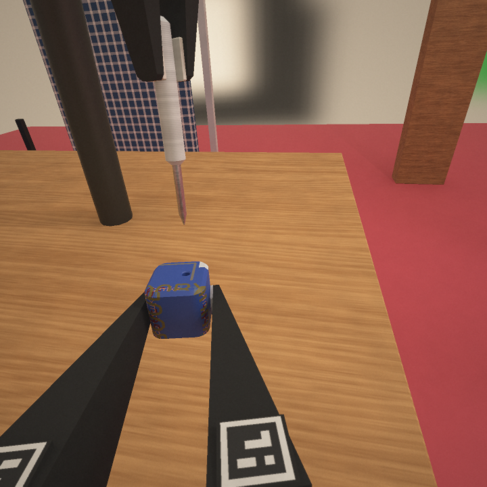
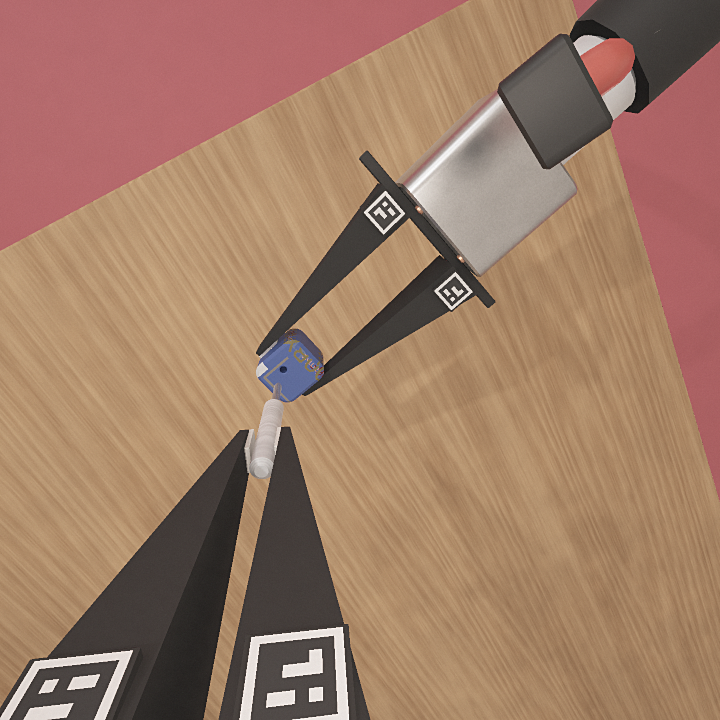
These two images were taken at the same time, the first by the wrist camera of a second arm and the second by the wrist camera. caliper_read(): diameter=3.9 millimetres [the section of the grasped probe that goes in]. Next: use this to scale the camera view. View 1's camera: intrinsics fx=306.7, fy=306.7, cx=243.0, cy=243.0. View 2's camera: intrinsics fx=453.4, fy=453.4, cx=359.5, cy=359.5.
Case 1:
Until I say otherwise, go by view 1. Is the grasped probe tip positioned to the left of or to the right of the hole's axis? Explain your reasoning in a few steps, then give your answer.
Tip at [184, 224], hole at [185, 273]
Gap along the axis ≈ 28.2 mm
Pushed straight in, it lands at [190, 275]
Its miss has a component of 4.7 px right
Scale that way ≈ 1.93 px/mm
Offset = 4.7 / 1.93 = 2.4 mm
Answer: right
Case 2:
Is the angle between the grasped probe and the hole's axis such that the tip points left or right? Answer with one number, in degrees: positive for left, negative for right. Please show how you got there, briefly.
Tip at [184, 224]
50 mm back along its center line: [169, 113]
If it were straight, that would be at [169, 113]
The difference has a component of 0.0 px left
At about 2.43 px/mm, that's 0.0 / 2.43 = 0.0 mm
Its back end leans asin(0.0 / 50) = 0° that way
Answer: 0
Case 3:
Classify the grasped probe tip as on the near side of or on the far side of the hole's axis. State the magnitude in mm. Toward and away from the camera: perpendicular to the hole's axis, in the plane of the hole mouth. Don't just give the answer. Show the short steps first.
View 1: tip at [184, 224], hole at [185, 273]
View 2: tip at [278, 382], hole at [283, 370]
Let g be the gap along the axis, d the offset away from view 1's camera, and s the offset to the right in view 1
s ≈ 2.4 mm
In view 1 it looks 23.5 mm out along the axis: 0.87 g + 0.49 d = 23.5
In view 2 it looks 6.8 mm out along the axis: 0.35 g + 0.84 d - 0.41 s = 6.8
Solving: g = 28.5 mm, d = -2.6 mm
Answer: 2.6 mm to the near side
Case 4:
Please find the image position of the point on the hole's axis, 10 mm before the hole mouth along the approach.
[183, 256]
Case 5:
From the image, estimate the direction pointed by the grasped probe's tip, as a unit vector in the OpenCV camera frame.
[0.04, 0.91, 0.42]
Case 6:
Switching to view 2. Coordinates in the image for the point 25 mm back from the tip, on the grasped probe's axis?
[274, 402]
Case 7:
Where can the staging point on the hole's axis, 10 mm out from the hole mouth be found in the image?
[282, 376]
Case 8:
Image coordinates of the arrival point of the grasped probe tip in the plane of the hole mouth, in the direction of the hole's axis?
[282, 364]
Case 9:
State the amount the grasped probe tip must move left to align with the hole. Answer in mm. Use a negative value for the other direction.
-1.1
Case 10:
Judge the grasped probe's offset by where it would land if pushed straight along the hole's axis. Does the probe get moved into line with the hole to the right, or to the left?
right
